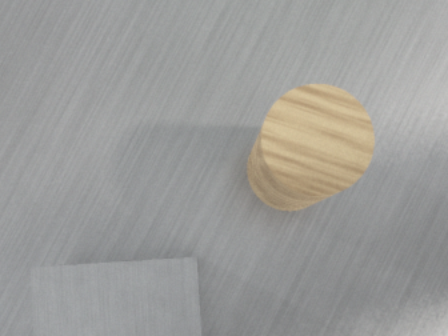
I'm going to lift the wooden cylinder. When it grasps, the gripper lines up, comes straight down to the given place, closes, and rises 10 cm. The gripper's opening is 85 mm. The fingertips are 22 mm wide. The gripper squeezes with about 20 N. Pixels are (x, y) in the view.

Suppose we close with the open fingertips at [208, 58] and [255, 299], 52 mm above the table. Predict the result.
It slips out as the fingers close.
